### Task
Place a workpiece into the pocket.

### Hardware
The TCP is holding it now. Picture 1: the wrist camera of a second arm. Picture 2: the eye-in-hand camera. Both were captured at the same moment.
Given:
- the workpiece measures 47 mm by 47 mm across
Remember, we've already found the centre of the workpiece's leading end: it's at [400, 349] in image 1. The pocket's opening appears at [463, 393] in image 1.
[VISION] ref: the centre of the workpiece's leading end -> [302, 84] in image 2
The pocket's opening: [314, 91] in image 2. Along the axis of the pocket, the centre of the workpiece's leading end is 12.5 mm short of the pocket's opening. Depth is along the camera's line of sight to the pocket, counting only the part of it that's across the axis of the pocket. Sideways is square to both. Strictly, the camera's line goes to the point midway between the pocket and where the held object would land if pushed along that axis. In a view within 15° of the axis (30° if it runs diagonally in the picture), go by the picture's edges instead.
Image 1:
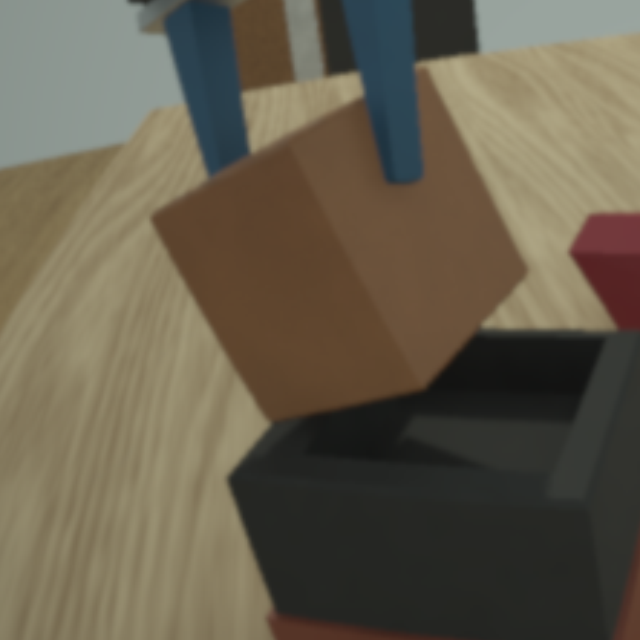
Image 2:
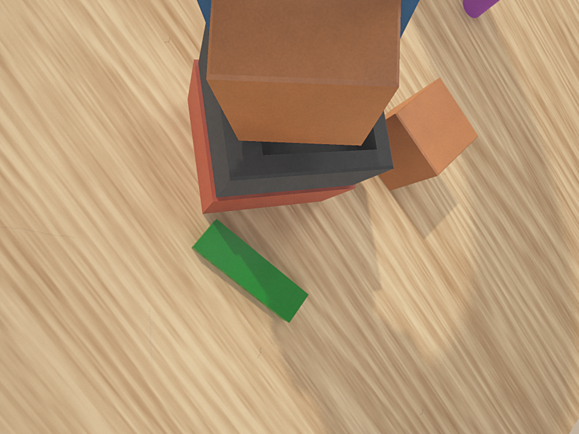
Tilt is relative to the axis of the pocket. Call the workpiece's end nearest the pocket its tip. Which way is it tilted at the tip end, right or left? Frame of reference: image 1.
right
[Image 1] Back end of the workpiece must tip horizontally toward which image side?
Right
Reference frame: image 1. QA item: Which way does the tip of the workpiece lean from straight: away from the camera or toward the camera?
The tip leans 10° toward the camera.
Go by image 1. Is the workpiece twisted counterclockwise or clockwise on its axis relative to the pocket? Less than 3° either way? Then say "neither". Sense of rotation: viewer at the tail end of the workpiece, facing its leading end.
clockwise
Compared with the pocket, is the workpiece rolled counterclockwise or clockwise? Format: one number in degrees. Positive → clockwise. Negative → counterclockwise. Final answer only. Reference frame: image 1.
11
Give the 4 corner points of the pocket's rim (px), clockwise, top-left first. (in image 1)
[395, 332], [607, 337], [554, 472], [301, 454]
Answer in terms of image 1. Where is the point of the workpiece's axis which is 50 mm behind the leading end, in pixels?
[288, 142]
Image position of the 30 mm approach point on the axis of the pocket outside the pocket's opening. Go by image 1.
[441, 268]
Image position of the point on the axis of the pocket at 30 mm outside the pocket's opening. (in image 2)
[348, 53]
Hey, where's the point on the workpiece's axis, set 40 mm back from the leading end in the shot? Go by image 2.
[305, 19]
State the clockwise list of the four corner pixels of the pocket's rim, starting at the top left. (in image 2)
[244, 26], [358, 36], [377, 149], [263, 155]
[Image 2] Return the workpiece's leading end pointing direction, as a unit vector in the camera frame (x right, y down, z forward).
[0.01, 0.08, 1.00]
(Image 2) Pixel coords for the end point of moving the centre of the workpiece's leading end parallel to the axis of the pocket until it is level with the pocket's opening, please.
[291, 98]
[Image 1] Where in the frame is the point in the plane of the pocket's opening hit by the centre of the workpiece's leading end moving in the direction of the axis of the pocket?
[410, 399]
